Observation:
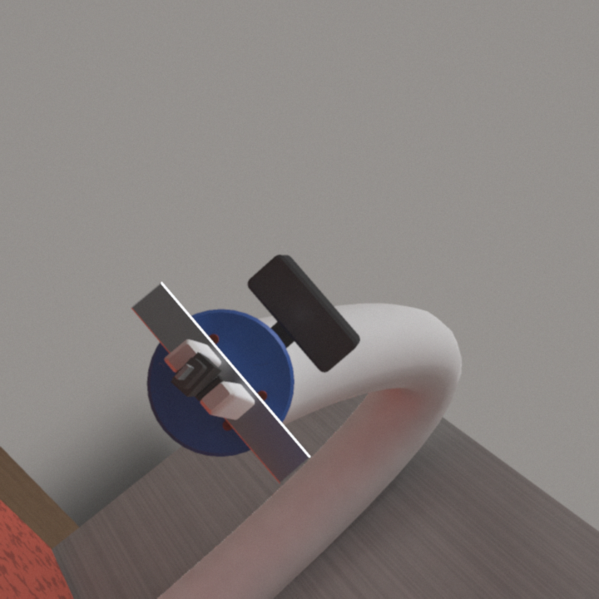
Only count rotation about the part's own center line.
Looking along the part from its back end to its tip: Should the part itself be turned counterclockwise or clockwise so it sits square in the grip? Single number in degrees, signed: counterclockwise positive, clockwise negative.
+7
